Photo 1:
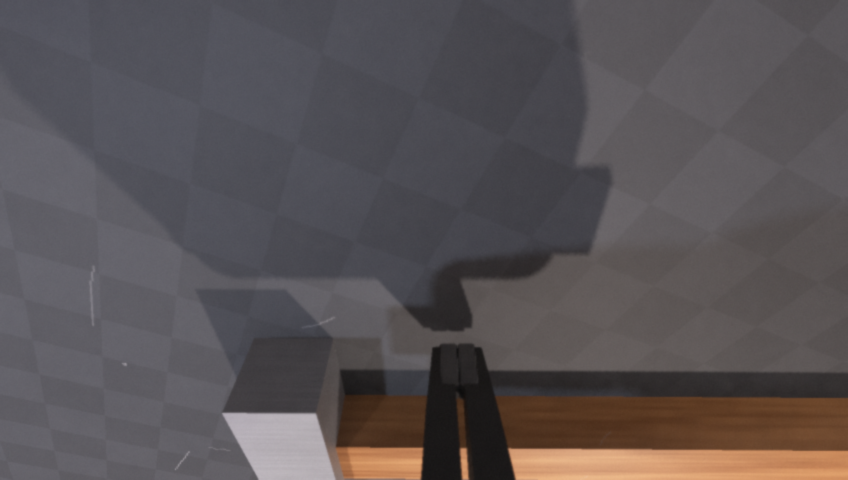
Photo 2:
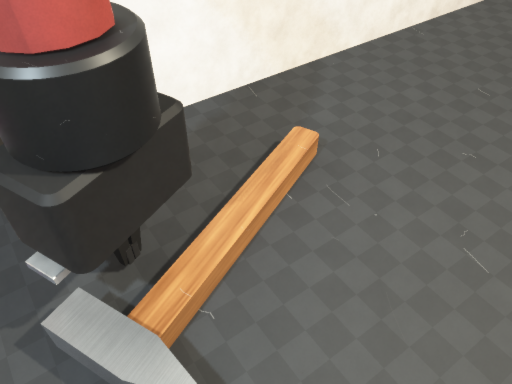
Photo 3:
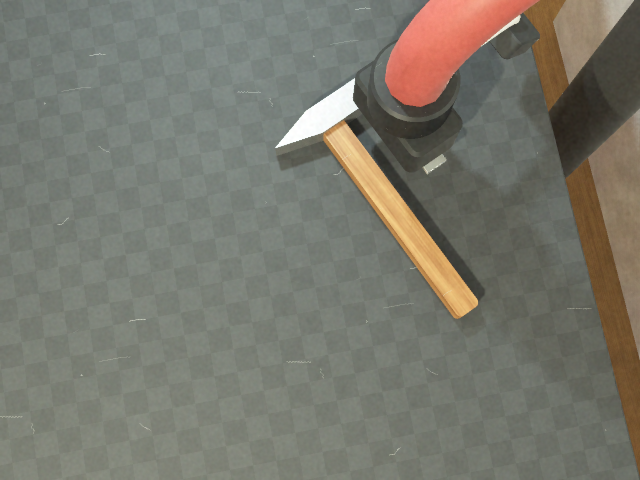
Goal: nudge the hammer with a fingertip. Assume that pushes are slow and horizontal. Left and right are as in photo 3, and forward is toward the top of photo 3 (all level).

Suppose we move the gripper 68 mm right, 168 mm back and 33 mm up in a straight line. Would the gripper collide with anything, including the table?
No.
